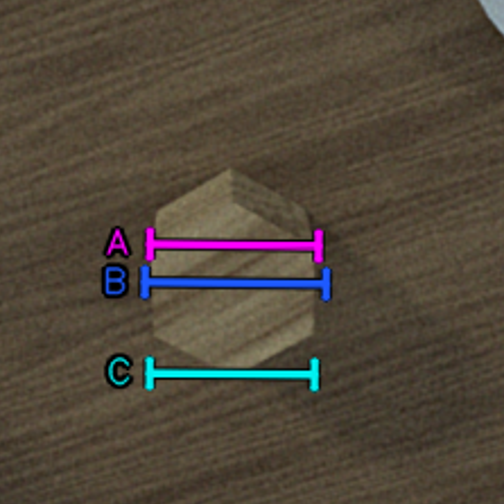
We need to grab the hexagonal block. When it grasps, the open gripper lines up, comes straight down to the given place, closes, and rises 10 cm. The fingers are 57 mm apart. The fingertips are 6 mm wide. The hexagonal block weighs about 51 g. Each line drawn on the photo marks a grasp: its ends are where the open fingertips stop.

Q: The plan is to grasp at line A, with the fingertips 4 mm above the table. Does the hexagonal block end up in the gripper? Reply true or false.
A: true
